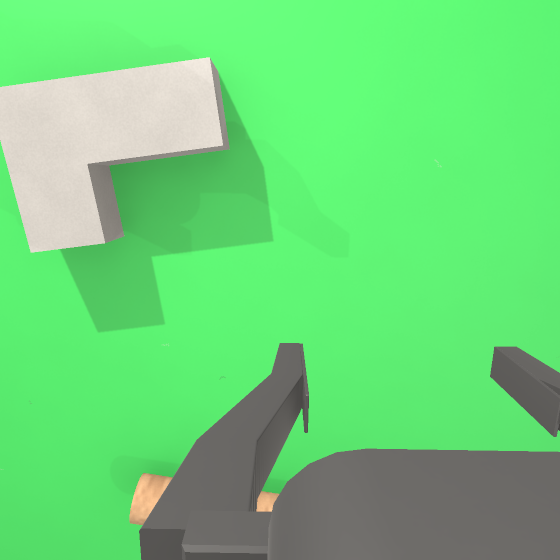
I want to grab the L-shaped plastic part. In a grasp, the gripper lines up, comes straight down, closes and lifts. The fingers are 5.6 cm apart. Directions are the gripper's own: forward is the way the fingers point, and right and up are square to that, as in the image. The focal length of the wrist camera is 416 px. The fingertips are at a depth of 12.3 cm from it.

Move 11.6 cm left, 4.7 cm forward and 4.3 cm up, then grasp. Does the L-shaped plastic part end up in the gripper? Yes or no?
Yes

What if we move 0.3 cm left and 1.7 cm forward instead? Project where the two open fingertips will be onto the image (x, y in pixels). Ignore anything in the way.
[290, 337] and [458, 339]

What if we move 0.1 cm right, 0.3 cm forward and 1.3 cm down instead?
[304, 393] and [485, 395]

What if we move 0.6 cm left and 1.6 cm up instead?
[281, 307] and [477, 310]
